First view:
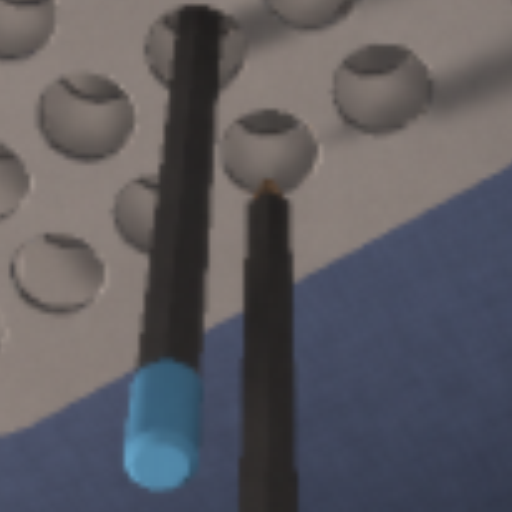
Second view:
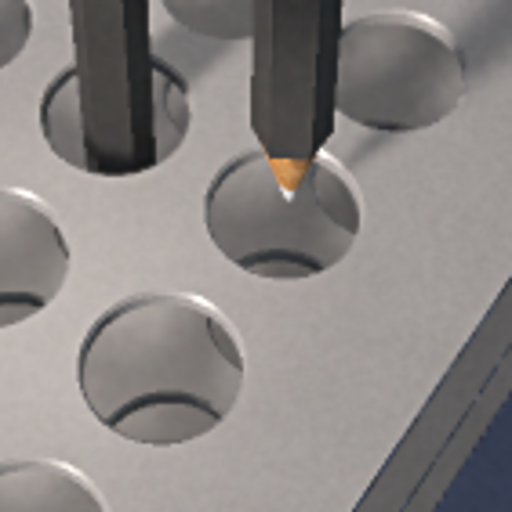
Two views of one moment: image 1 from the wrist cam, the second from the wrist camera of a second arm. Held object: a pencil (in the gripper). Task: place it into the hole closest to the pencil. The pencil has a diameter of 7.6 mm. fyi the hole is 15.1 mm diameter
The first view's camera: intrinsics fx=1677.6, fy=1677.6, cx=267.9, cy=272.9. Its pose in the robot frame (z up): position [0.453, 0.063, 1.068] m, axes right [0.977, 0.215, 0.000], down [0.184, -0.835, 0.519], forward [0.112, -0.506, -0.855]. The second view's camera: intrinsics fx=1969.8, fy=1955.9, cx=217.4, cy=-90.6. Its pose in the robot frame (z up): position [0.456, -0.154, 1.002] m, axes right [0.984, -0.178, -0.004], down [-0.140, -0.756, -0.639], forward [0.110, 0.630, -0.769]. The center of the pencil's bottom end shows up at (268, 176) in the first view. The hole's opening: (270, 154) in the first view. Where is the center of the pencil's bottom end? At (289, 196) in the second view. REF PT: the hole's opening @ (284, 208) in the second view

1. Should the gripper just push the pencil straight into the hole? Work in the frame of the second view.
Yes. It's lined up and straight, so slide it straight in.
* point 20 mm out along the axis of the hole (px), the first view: (270, 216)
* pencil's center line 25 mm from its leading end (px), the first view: (268, 257)
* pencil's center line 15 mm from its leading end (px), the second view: (292, 109)
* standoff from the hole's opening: 4.7 mm
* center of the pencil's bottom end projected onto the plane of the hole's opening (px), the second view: (288, 221)
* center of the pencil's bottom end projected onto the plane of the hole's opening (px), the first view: (268, 162)
